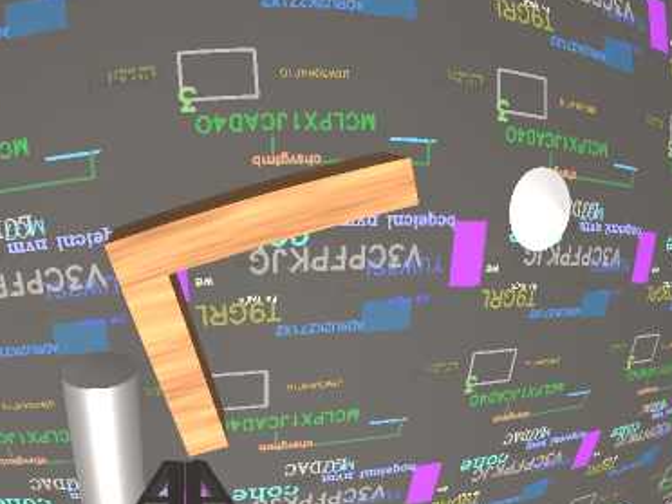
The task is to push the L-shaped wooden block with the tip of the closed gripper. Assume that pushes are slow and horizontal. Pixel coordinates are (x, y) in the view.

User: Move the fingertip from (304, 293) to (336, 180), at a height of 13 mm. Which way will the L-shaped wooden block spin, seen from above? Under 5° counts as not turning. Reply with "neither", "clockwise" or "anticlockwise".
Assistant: anticlockwise
